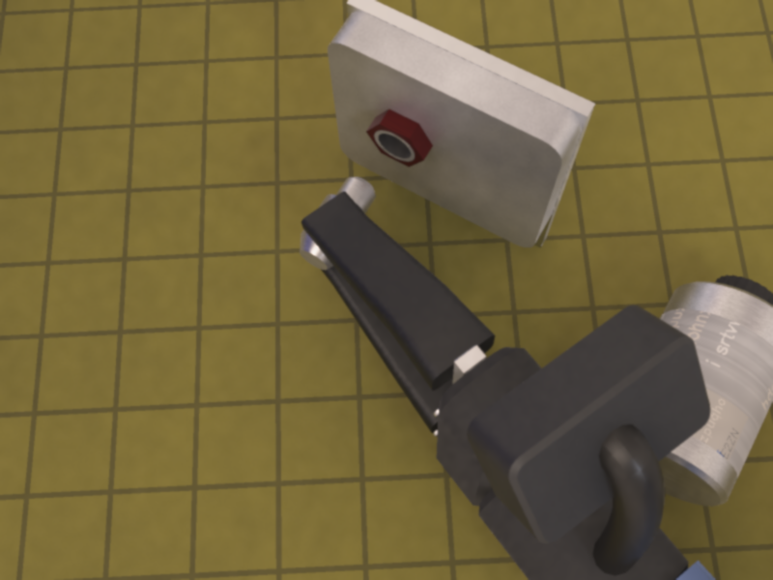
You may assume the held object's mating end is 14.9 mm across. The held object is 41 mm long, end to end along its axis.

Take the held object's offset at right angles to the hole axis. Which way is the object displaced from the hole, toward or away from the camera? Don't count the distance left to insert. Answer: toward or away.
away
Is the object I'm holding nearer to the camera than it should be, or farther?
It's farther than it should be.
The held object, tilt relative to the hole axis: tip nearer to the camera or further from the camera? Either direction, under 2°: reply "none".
none
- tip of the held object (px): (363, 184)
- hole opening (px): (394, 146)
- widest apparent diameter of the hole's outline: 38 px
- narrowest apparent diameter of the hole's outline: 16 px
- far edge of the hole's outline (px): (390, 152)
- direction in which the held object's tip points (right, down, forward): [0.51, -0.81, 0.30]
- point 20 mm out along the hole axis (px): (369, 184)
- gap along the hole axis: 10 mm
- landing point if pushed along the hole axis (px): (375, 166)
